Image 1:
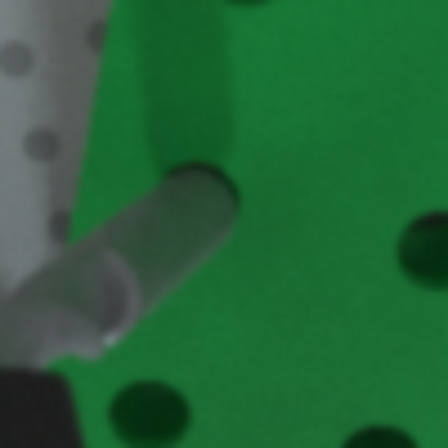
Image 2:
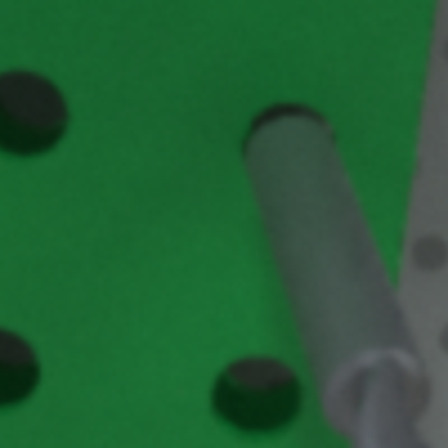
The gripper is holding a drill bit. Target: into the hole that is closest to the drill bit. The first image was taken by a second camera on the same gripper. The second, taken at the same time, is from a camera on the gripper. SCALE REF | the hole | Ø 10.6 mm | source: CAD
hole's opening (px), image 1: (195, 203)
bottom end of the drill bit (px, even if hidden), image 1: (194, 212)
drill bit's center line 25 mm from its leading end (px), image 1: (147, 250)
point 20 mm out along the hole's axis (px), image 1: (188, 276)
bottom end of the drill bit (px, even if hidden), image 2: (288, 153)
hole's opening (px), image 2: (289, 148)
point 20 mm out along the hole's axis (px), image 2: (285, 192)
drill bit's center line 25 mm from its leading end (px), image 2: (329, 263)
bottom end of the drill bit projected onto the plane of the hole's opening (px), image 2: (289, 148)
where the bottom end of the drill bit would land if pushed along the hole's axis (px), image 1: (195, 203)

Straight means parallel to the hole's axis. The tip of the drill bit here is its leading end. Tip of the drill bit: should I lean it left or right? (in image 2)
Right.

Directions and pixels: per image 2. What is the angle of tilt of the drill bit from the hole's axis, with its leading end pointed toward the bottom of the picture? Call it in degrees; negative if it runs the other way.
-14

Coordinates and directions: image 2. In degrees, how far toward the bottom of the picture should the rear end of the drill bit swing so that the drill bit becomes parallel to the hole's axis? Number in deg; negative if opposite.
-14

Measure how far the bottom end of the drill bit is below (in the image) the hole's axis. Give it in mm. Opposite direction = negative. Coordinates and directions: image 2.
0

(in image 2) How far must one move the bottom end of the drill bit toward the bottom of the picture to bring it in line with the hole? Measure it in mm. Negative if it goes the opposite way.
0
